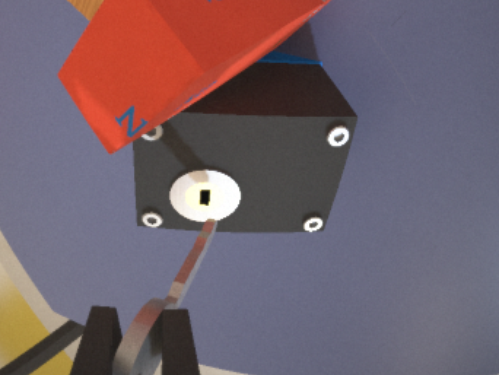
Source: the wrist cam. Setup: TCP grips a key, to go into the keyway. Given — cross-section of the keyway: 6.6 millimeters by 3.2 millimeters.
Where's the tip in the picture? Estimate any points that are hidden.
(212, 221)
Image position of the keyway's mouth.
(204, 197)
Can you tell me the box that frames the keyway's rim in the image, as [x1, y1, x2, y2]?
[199, 189, 210, 205]
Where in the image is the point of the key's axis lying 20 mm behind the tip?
(188, 271)
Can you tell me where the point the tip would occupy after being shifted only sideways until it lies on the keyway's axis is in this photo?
(203, 219)
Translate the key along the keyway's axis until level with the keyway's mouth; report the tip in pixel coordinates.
(213, 198)
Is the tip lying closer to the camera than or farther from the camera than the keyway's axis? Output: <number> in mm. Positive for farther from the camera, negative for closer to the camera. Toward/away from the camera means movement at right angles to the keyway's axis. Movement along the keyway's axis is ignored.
0.5
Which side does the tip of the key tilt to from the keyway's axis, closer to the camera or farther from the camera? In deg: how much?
2 degrees farther
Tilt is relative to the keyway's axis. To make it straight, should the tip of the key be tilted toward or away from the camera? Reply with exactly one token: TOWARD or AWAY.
TOWARD
